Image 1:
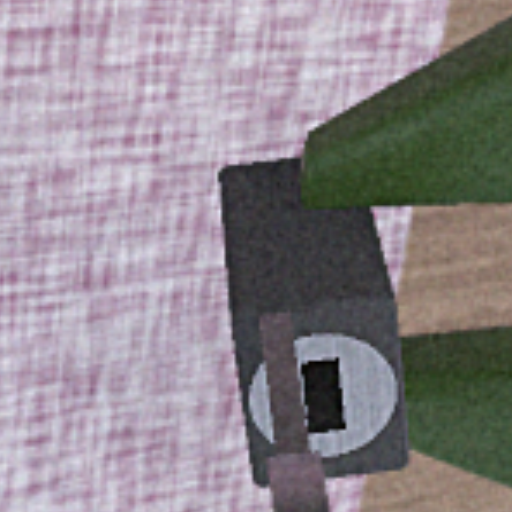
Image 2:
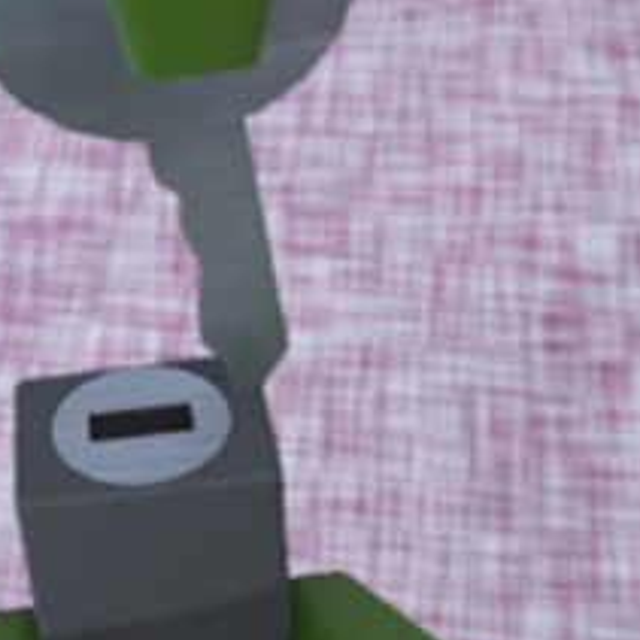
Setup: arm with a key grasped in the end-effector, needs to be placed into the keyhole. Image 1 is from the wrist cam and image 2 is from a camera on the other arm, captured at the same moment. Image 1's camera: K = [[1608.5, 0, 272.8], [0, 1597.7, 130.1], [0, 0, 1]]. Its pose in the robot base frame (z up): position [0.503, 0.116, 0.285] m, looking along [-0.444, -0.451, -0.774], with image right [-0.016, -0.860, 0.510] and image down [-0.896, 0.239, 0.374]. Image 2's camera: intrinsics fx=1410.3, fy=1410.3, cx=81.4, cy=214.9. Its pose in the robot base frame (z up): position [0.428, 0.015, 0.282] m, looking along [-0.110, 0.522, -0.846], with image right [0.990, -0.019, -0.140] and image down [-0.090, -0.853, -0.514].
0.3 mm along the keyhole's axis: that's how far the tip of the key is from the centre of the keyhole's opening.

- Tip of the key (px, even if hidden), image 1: (275, 323)
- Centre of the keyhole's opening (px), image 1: (323, 396)
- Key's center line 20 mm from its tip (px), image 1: (298, 490)
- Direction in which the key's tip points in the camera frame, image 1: [-0.08, -0.53, 0.85]
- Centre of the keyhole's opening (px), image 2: (140, 422)
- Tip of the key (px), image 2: (247, 377)
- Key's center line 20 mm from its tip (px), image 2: (197, 148)
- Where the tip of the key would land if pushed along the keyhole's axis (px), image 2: (247, 380)
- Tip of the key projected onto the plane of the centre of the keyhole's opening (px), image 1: (275, 321)

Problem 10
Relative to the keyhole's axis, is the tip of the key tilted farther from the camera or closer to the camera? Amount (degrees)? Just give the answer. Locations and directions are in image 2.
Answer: Farther, 1 degree

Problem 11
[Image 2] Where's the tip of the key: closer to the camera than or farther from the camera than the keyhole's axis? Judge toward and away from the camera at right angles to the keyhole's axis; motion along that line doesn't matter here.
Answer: Farther

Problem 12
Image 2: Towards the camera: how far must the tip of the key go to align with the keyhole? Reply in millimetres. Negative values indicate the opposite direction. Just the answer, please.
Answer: 4

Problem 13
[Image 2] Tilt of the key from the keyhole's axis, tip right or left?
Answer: Right

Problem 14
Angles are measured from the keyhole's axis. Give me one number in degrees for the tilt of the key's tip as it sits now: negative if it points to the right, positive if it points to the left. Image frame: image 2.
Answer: -7°

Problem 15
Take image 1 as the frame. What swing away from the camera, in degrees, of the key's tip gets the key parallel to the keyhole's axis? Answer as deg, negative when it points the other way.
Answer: 7

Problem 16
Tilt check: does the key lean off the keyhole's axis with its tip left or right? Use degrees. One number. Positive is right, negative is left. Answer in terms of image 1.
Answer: 0
